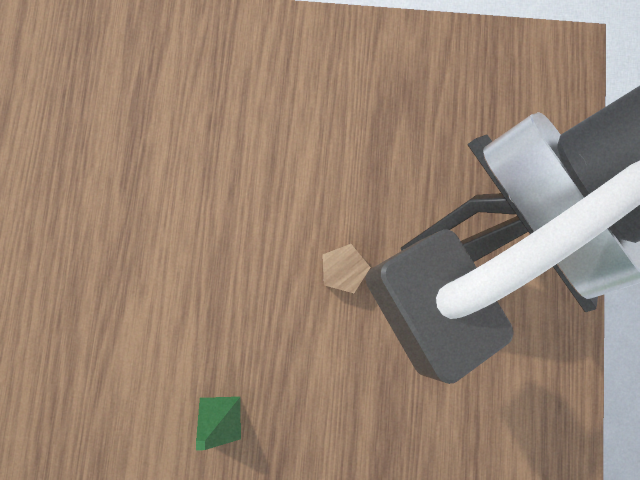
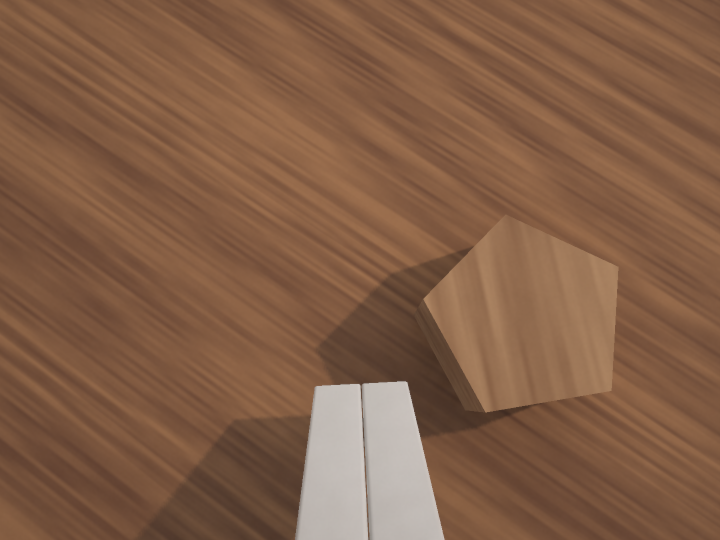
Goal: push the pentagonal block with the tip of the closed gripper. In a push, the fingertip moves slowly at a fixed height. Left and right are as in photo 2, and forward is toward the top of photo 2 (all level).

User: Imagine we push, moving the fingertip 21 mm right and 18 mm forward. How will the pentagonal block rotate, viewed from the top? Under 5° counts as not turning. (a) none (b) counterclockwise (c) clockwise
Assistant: c

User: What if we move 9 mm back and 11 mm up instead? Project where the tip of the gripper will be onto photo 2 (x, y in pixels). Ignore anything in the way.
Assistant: (362, 464)
